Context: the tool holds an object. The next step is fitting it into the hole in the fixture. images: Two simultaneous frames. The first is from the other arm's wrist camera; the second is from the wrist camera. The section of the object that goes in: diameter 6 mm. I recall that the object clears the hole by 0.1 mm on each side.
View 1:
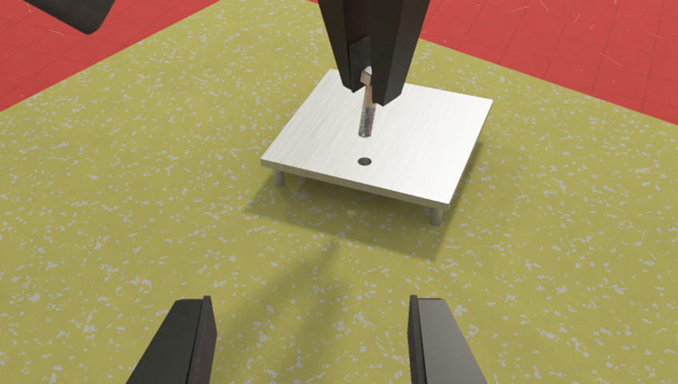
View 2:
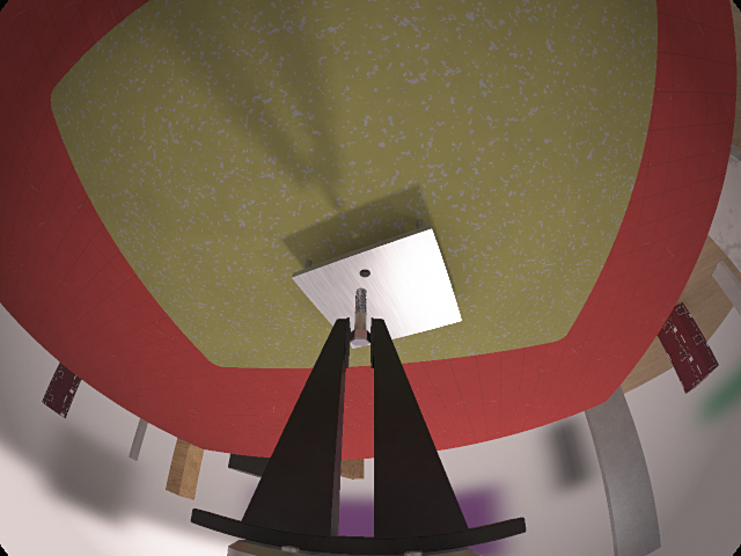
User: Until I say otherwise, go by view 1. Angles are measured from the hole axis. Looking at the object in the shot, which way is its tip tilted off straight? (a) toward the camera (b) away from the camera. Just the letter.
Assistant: a

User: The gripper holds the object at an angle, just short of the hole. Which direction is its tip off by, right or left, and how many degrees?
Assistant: Left, 8 degrees

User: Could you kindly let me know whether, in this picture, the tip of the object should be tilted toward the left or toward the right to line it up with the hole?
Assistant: The tip should be tilted toward the right.
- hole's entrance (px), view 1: (364, 161)
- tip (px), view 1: (364, 135)
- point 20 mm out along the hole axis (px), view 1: (365, 123)
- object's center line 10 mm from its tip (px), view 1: (368, 113)
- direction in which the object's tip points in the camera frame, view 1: [-0.13, 0.84, 0.52]
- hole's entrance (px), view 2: (365, 273)
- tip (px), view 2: (361, 290)
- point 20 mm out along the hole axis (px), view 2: (364, 299)
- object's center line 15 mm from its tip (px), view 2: (360, 316)
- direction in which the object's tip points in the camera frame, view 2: [0.01, -0.81, 0.58]
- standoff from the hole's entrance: 15.5 mm
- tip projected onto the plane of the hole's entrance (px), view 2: (362, 270)
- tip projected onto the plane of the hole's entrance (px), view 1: (364, 164)

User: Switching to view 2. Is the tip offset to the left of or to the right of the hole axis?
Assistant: left

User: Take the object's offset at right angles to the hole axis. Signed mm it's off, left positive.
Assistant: 1.6 mm

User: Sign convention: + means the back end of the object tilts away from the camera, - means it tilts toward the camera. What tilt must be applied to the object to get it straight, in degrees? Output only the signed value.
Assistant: -11
